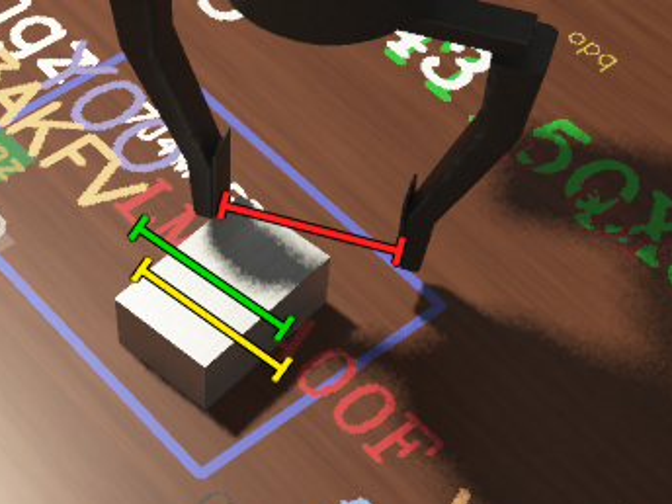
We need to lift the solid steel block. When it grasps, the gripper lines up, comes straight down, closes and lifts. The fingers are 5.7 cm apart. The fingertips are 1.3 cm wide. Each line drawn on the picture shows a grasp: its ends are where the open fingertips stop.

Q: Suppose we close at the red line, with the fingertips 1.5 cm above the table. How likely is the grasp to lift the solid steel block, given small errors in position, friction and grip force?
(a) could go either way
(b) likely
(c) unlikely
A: c
